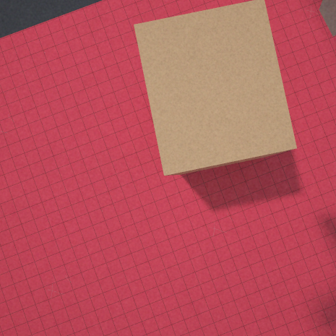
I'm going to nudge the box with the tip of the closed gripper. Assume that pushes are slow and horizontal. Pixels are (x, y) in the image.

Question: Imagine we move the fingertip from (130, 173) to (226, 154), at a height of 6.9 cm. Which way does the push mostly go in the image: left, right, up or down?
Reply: right

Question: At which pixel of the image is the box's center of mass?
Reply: (213, 105)

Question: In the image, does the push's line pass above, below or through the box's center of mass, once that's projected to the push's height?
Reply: Below it

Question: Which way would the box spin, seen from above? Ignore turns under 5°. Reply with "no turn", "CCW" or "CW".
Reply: CCW
